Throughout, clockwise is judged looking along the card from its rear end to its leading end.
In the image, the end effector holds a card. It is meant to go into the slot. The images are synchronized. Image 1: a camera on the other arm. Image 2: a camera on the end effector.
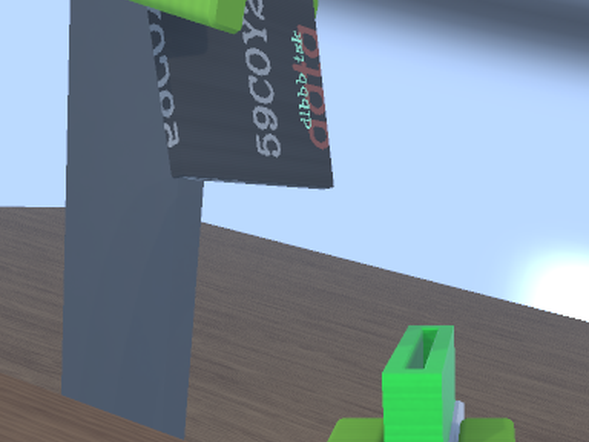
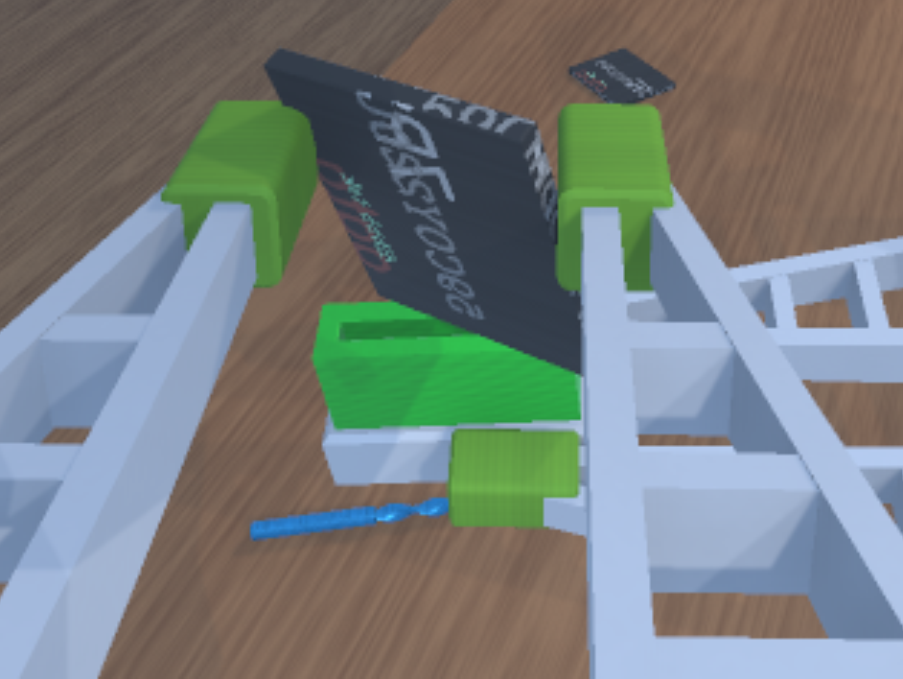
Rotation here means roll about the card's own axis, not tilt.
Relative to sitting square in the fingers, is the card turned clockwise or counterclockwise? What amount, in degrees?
clockwise, 28°
